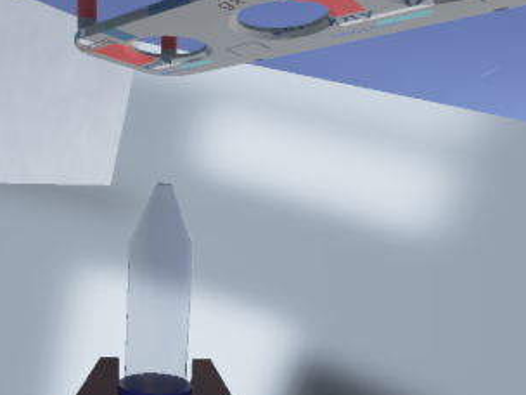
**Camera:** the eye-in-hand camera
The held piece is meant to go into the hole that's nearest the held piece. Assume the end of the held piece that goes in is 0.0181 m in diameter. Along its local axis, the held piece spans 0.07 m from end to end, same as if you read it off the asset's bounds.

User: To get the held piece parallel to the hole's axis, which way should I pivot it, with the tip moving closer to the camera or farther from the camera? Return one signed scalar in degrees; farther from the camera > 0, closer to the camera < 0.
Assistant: -1
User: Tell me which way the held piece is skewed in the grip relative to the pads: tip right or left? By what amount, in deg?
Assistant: right, 1 deg
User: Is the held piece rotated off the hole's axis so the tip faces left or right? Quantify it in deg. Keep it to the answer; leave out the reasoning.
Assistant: right, 1 deg
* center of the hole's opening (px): (168, 51)
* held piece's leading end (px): (164, 183)
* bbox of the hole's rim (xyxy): [131, 38, 206, 62]
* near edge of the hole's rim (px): (168, 38)
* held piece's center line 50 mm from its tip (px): (156, 360)
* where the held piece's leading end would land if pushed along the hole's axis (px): (167, 50)
